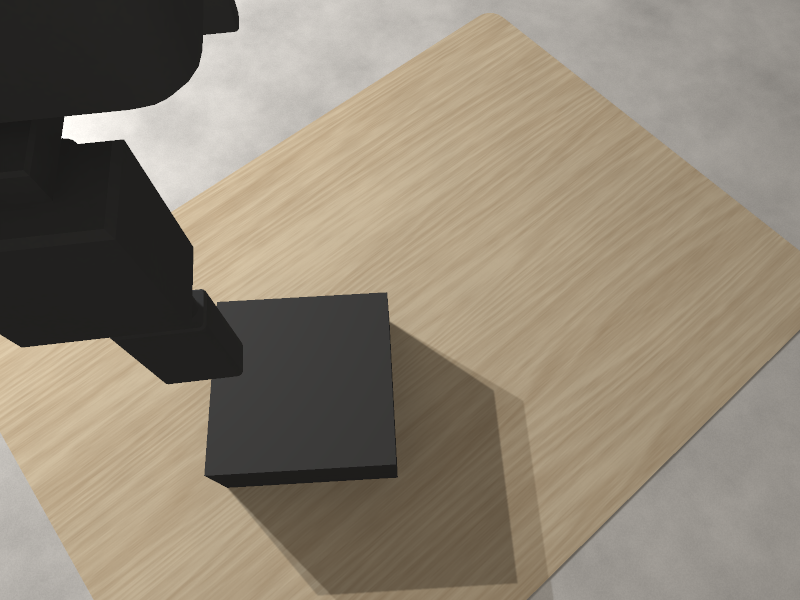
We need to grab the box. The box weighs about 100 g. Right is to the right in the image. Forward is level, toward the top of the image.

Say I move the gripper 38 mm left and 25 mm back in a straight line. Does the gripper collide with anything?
No.
